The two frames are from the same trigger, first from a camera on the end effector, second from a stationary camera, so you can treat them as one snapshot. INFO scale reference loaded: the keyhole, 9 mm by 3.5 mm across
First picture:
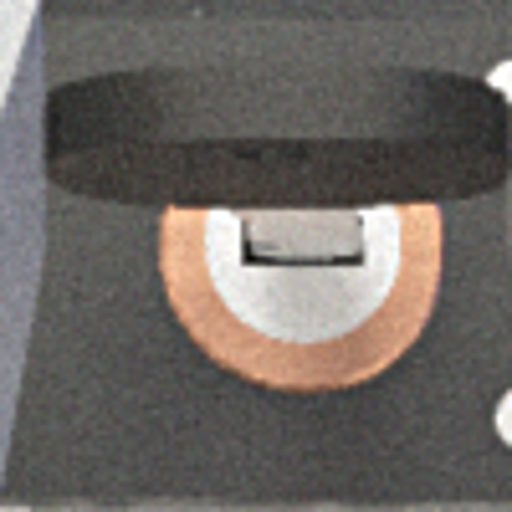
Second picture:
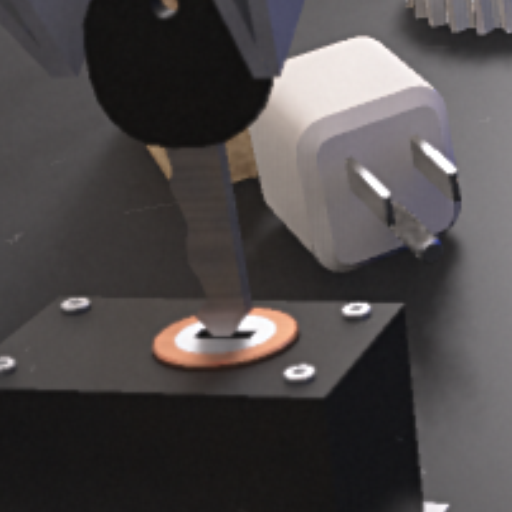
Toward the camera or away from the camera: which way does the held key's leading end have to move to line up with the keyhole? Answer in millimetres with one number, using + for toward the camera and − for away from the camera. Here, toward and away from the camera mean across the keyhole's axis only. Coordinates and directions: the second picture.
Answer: 0.0
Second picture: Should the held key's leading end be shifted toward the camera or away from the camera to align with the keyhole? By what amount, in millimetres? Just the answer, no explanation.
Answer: 0.0 mm
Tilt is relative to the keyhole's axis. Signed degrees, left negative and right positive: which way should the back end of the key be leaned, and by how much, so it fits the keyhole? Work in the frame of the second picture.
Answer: +2°
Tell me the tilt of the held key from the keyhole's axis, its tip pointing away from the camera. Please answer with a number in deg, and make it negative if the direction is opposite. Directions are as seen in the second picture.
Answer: -1
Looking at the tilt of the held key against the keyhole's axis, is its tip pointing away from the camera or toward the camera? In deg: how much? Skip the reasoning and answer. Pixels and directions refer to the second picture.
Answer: toward, 1°
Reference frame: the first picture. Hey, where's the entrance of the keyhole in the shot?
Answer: [303, 240]
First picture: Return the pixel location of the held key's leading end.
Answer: [303, 239]
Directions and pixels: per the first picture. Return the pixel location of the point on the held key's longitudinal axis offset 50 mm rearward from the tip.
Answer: [271, 116]
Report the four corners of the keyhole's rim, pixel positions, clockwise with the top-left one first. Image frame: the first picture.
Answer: [241, 215], [364, 215], [365, 265], [241, 265]
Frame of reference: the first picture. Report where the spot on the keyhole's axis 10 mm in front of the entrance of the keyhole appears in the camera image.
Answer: [304, 221]
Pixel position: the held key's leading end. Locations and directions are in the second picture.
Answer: [225, 332]
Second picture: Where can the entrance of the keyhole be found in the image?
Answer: [225, 334]
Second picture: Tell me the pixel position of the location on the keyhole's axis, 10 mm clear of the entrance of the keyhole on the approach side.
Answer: [217, 269]
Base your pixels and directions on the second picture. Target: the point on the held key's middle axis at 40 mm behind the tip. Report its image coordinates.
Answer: [180, 65]
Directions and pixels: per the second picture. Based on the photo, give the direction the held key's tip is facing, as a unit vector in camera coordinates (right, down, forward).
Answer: [0.10, 0.96, 0.28]
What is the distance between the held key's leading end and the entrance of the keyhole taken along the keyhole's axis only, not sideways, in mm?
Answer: 0.2 mm
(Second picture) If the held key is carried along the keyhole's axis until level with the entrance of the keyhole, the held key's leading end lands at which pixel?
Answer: [226, 334]
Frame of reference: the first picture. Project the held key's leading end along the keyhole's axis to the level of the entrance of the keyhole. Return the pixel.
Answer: [303, 239]
